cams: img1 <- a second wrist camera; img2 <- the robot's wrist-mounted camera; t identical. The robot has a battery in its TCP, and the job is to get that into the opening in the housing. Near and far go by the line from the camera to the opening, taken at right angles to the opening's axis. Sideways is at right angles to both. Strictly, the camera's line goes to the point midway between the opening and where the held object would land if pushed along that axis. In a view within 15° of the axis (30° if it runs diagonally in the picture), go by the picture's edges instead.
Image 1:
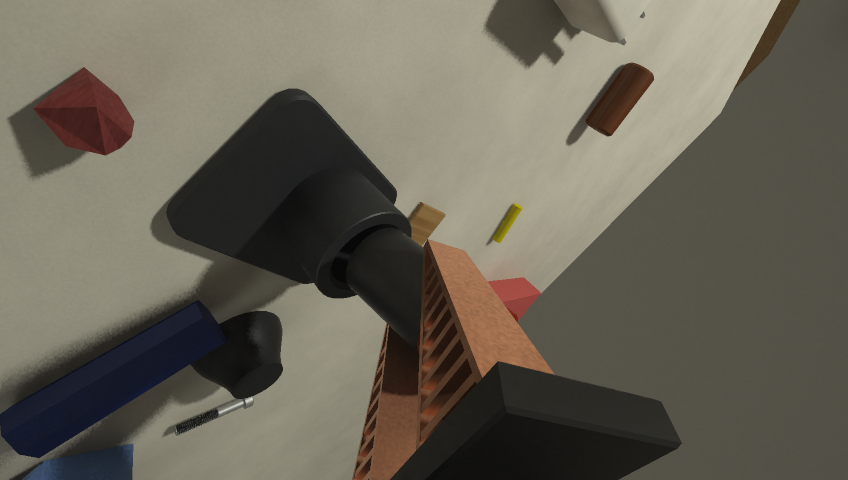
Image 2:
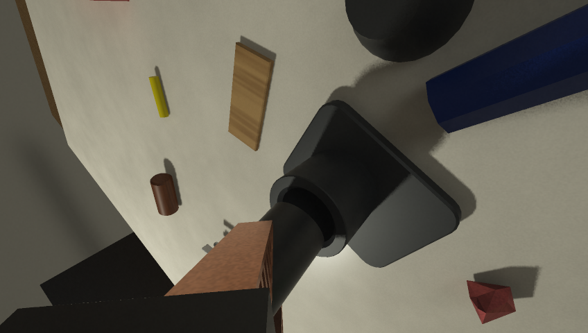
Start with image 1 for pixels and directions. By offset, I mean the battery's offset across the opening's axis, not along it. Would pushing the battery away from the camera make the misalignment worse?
No
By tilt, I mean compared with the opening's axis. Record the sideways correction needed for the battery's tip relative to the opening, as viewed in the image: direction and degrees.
Right, 7°
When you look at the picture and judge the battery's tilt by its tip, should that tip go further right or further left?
The tip should go further right.
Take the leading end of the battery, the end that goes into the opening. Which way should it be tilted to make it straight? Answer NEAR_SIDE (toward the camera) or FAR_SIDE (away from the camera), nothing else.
NEAR_SIDE
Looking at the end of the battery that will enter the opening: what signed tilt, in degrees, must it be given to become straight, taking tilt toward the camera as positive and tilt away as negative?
7°
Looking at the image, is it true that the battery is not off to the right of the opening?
No
